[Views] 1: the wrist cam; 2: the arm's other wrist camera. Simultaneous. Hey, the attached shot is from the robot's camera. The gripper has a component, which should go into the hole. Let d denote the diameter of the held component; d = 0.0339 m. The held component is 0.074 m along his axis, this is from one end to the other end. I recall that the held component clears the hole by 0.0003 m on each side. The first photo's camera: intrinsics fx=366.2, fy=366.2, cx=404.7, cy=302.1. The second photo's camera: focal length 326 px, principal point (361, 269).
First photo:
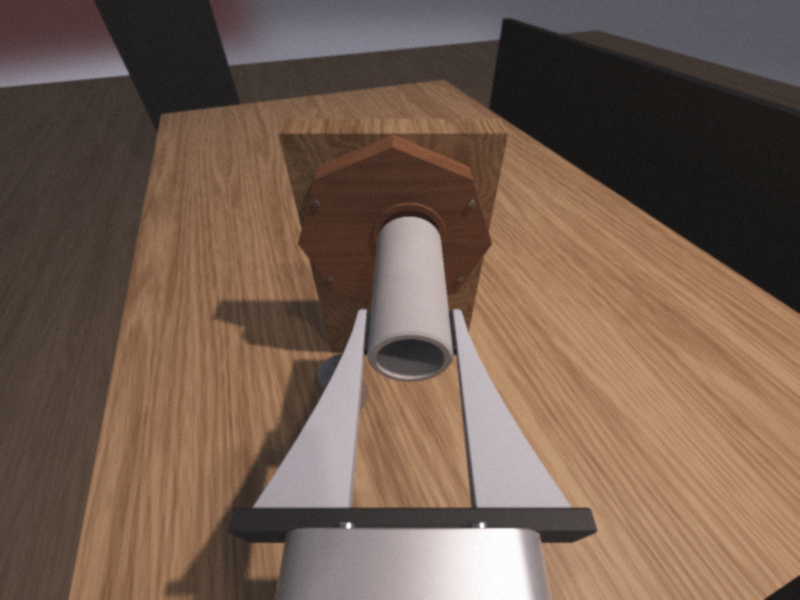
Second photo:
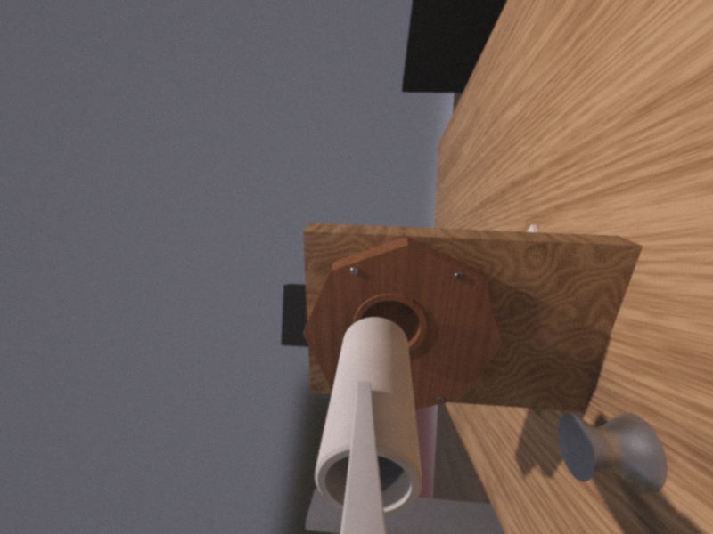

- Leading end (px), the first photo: (408, 244)
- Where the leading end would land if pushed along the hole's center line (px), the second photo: (376, 327)
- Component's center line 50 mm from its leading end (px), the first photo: (409, 314)
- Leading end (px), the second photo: (375, 345)
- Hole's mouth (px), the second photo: (389, 327)
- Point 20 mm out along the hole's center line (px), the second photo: (390, 348)
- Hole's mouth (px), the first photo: (409, 236)
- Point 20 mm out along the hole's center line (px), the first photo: (409, 258)
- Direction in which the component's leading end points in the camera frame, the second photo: [0.07, -0.37, 0.92]
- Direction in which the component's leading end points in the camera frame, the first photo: [0.00, -0.72, 0.69]
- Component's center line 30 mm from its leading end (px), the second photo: (373, 385)
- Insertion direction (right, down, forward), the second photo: [0.07, -0.37, 0.92]
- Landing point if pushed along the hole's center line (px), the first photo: (408, 224)
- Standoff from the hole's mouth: 17.7 mm
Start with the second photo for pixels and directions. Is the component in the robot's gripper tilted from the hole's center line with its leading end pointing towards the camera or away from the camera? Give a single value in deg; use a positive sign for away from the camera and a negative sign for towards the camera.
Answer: 0.0
